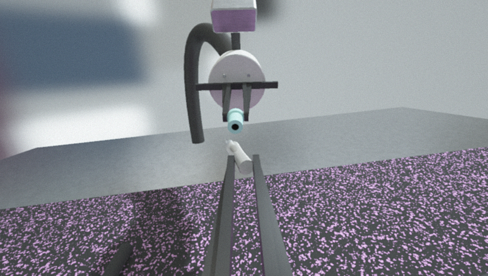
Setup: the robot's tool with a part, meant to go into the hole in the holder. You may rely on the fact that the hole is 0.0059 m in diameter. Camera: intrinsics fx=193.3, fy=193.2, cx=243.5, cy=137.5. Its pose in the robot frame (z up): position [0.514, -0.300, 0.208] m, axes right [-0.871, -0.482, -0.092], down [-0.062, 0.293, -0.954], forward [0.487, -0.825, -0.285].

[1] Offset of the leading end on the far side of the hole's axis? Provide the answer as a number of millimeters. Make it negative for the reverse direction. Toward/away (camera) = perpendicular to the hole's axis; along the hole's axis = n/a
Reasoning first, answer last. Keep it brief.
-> Leading end at [228, 140], hole at [235, 127]
Gap along the axis ≈ 7.1 mm
Pushed straight in, it lands at [228, 136]
Its miss has a component of 10.0 px farther from the camera
Scale that way ≈ 1.03 px/mm
Offset = 10.0 / 1.03 = 9.7 mm
Answer: 9.7
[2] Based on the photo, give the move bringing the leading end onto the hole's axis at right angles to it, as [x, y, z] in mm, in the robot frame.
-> [-6.9, -1.5, 8.4]
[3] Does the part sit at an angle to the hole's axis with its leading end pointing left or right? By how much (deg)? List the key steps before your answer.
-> Leading end at [228, 140]
30 mm back along its center line: [238, 155]
If it were straight, that would be at [226, 162]
The difference has a component of 12.1 px right
At about 1.43 px/mm, that's 12.1 / 1.43 = 8.5 mm
Its rear end leans asin(8.5 / 30) = 16° that way, so its leading end points left
Answer: 16° left
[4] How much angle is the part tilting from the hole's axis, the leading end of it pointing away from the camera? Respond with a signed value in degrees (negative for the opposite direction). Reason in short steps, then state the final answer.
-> Leading end at [228, 140]
30 mm back along its center line: [238, 155]
If it were straight, that would be at [226, 162]
The difference has a component of 6.1 px closer to the camera
At about 1.16 px/mm, that's 6.1 / 1.16 = 5.3 mm
Its rear end leans asin(5.3 / 30) = 10° that way, so its leading end points farther from the camera
Answer: 10
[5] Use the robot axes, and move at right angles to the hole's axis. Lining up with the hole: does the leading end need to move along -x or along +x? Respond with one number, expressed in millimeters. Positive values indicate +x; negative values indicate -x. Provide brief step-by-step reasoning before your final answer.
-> Move right ≈ 5.1 mm, along [-0.84, -0.51, -0.18]
Move farther from the camera ≈ -9.7 mm, along [0.27, -0.11, -0.96]
x: 5.1 × -0.84 + -9.7 × 0.27 = -6.9 mm
Answer: -6.9
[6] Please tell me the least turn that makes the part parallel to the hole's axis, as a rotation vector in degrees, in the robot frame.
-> [-4, -7, -18]
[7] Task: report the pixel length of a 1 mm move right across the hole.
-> 1.2
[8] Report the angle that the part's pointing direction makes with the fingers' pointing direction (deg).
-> 19
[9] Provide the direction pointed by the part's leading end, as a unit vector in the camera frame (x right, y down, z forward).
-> [-0.32, -0.34, 0.89]
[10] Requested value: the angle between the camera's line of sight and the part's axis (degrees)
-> 25
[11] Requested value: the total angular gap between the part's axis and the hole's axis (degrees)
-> 19
